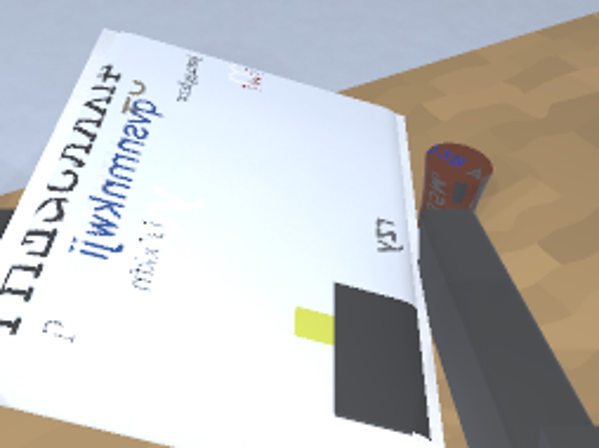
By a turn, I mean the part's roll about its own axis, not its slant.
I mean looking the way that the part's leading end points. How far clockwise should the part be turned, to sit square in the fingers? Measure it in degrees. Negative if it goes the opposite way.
-17
